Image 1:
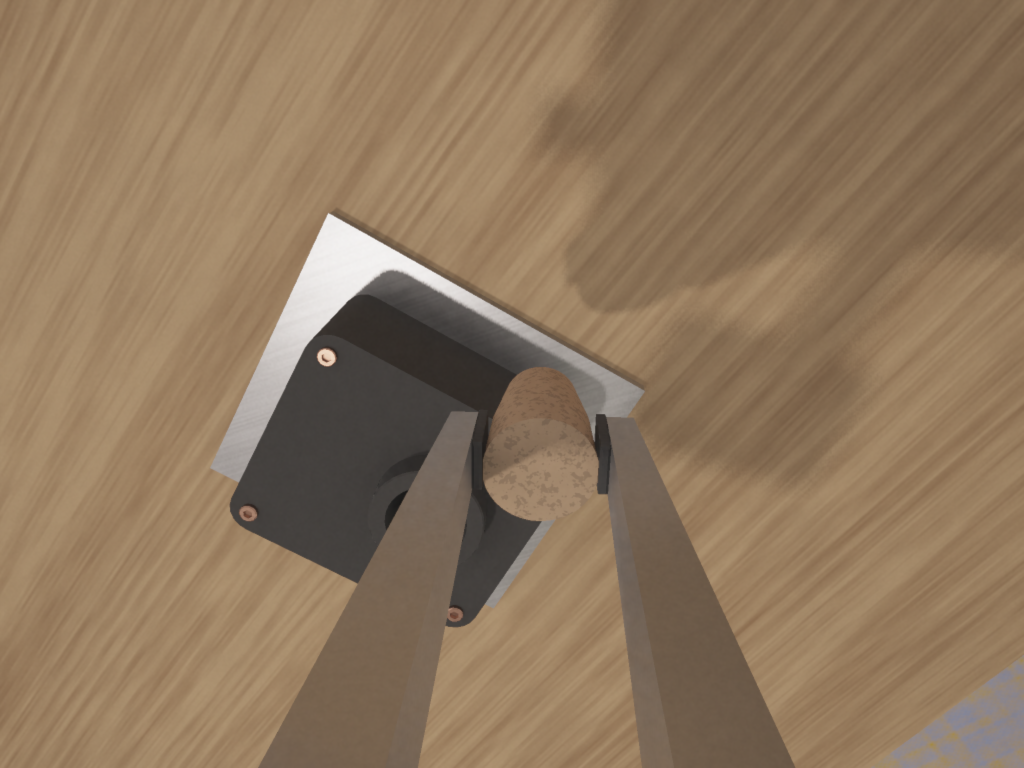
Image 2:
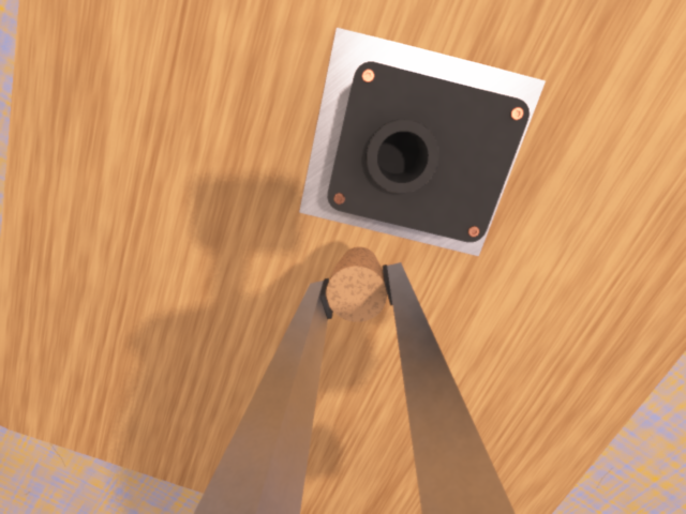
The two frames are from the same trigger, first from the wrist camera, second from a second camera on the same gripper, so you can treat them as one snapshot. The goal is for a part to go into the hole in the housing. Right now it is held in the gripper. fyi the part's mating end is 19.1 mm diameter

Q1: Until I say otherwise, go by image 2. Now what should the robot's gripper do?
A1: Move the part 15.9 mm right and 41.6 mm up in the image. Then guide it straight in.
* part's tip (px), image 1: (540, 400)
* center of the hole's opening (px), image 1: (425, 523)
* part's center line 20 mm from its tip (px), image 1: (540, 444)
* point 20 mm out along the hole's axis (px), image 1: (410, 575)
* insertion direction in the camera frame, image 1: [0.05, -0.37, 0.93]
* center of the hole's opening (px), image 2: (402, 157)
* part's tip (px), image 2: (359, 264)
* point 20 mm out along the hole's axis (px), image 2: (408, 163)
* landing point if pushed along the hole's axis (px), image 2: (359, 258)
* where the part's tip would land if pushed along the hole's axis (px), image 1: (541, 387)

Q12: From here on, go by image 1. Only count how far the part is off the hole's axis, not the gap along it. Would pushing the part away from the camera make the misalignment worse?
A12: No
